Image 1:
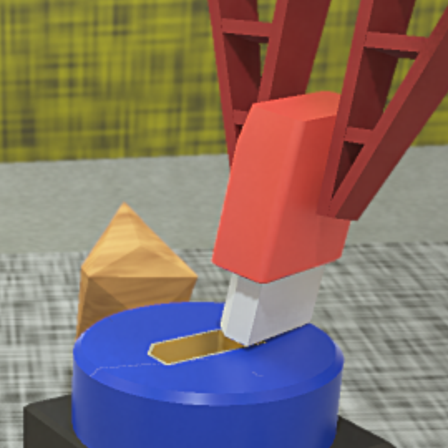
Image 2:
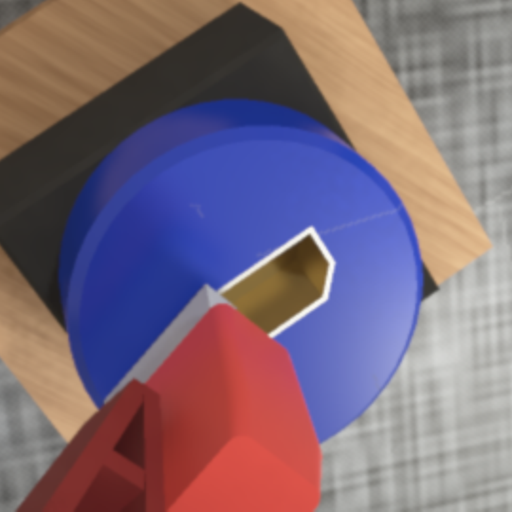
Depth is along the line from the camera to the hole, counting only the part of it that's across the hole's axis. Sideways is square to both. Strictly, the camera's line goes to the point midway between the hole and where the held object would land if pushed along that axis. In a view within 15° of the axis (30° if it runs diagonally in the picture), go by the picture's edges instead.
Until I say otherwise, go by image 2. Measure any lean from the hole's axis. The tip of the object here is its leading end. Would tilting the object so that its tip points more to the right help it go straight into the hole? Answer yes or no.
no
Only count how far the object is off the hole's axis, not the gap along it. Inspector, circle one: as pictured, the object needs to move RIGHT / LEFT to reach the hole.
Right
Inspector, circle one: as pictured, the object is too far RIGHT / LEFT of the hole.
Left
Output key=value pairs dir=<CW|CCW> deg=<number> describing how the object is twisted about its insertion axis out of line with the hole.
dir=CCW deg=17
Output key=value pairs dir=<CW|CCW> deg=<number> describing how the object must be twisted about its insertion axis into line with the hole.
dir=CW deg=17
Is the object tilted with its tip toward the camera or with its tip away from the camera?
It's tilted 6° with its tip away from the camera.
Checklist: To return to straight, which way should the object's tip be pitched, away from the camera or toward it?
The tip should be pitched 6° toward the camera.
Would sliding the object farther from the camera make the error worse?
Yes
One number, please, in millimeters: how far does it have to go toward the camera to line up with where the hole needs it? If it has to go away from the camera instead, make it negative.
+1.2 mm
